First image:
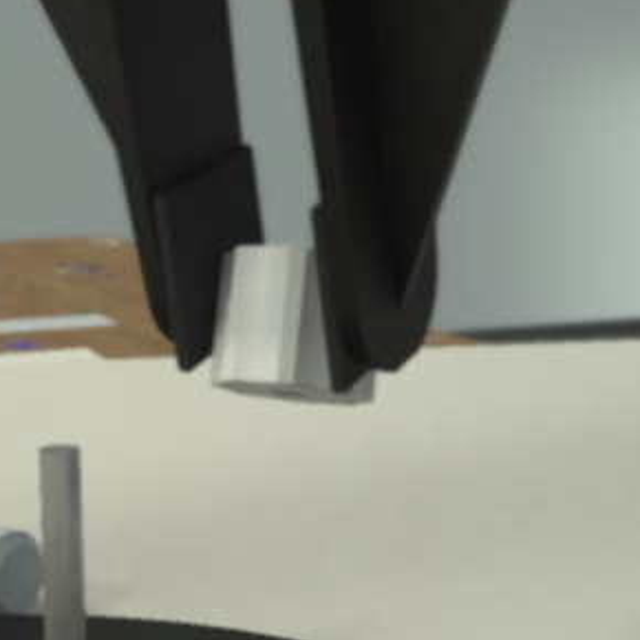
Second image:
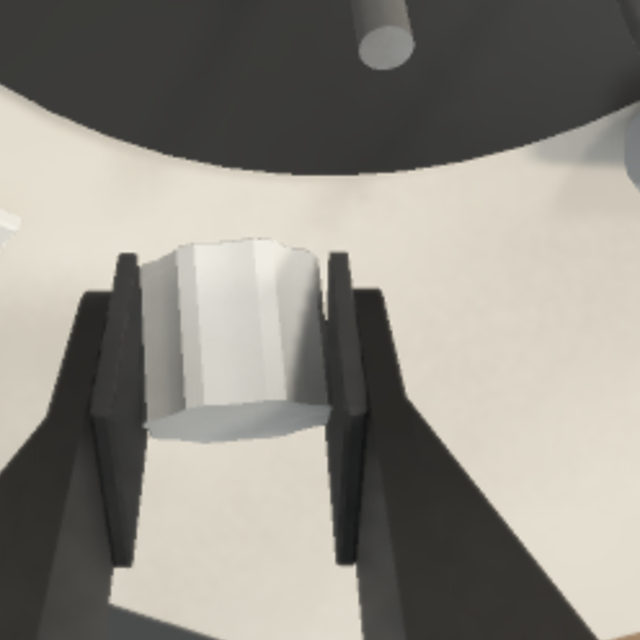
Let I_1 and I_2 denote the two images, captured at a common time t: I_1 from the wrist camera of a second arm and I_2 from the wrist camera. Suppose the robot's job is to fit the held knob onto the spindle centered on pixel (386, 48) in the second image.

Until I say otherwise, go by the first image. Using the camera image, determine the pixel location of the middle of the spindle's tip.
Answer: (59, 448)
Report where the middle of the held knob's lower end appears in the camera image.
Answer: (291, 394)
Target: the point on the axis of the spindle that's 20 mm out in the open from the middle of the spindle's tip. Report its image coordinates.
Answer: (54, 283)
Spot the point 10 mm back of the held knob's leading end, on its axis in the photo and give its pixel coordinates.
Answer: (298, 317)
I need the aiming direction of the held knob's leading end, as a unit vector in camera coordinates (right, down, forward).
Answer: [-0.12, 0.98, -0.15]
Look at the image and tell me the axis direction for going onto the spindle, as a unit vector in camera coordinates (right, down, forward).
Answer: [0.03, 0.99, 0.12]
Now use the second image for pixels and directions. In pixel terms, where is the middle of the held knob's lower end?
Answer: (228, 272)
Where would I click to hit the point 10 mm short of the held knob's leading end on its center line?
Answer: (234, 358)
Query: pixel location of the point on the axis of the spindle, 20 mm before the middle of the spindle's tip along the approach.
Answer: (417, 210)
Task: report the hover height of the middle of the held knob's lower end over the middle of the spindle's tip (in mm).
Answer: 3
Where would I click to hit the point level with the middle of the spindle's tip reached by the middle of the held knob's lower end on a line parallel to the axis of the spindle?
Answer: (227, 250)
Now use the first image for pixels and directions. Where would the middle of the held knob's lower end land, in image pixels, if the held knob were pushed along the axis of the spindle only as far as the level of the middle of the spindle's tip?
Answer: (291, 418)
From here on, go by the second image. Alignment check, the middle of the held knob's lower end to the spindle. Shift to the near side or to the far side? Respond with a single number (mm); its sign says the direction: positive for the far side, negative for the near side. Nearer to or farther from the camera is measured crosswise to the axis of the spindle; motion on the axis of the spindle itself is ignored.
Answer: -27
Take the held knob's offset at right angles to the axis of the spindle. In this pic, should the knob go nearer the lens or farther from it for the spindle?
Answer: Nearer
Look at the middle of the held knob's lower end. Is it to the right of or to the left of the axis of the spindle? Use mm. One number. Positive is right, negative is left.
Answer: -18
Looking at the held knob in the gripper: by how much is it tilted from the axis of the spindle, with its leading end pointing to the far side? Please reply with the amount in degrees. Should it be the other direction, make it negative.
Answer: -17.9
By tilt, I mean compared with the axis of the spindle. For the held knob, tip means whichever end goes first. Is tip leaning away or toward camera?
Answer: toward
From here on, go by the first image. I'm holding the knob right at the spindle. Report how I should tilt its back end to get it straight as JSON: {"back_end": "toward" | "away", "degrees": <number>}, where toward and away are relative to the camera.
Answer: {"back_end": "toward", "degrees": 16.2}
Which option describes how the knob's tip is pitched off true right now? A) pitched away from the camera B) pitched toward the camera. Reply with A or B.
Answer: B
